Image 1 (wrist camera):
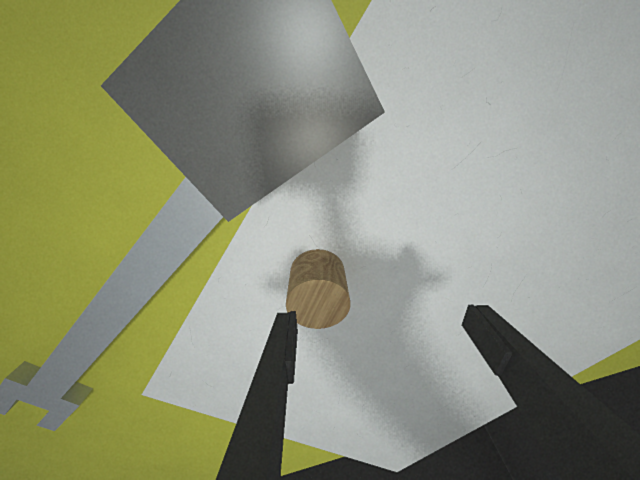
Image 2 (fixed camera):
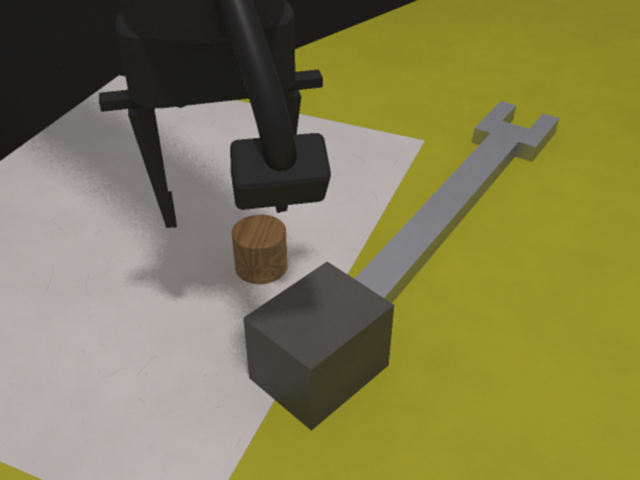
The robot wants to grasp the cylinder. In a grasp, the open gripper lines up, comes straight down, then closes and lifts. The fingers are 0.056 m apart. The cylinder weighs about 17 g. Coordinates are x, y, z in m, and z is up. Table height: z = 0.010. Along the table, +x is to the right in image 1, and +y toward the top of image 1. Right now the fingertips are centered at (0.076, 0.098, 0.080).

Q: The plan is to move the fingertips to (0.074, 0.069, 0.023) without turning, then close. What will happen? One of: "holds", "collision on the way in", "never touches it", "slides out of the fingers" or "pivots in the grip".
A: collision on the way in

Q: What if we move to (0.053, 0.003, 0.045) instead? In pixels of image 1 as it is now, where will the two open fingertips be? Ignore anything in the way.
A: (270, 388) and (357, 384)

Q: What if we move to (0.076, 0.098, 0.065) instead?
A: (299, 291) and (443, 285)

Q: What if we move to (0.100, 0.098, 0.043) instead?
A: (353, 259) and (472, 255)

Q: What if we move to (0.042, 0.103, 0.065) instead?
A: (207, 283) and (356, 277)
